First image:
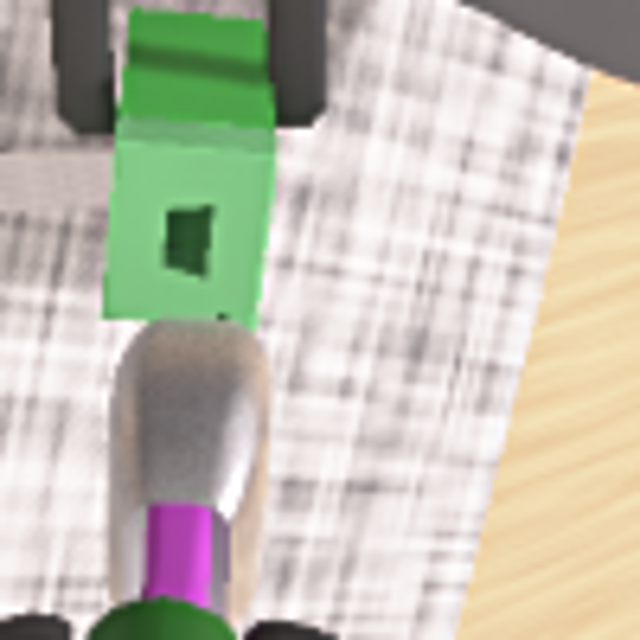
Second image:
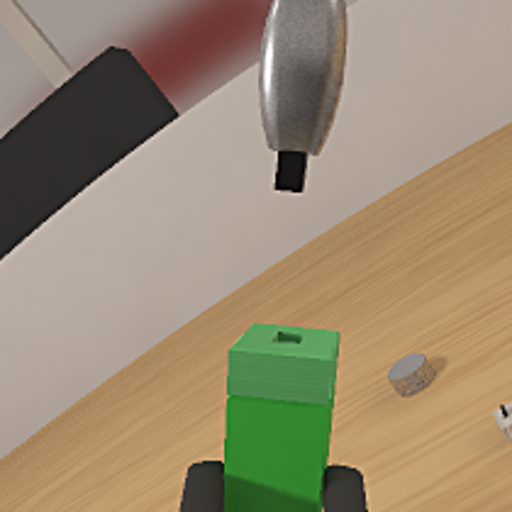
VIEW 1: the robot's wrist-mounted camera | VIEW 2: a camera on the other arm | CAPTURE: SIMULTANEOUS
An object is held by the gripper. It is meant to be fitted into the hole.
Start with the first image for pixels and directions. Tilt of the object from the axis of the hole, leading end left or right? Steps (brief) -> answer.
Leading end at (202, 350)
30 mm back along its center line: (175, 590)
If it were straight, that would be at (203, 592)
The difference has a component of 28.5 px left
At about 17.88 px/mm, that's 28.5 / 17.88 = 1.6 mm
Its back end leans asin(1.6 / 30) = 3° that way, so its leading end points right
Answer: right

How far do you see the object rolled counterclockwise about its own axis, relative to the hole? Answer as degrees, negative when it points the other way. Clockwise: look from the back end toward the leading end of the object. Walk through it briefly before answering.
Across its leading end, its midline runs from (178, 348) to (226, 351)
Matched to the hole, that would run from (178, 347) to (226, 353)
So it's rolled about 4° counterclockwise
Answer: +4

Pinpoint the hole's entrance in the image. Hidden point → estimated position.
(187, 240)

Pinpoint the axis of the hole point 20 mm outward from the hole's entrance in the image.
(186, 353)

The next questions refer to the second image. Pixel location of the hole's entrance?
(288, 337)

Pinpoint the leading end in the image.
(289, 191)

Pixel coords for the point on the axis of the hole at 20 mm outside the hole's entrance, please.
(299, 186)

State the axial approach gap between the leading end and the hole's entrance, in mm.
19.2 mm

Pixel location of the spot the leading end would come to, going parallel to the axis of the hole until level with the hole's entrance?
(280, 337)

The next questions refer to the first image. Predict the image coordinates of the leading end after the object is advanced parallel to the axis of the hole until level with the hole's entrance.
(202, 241)
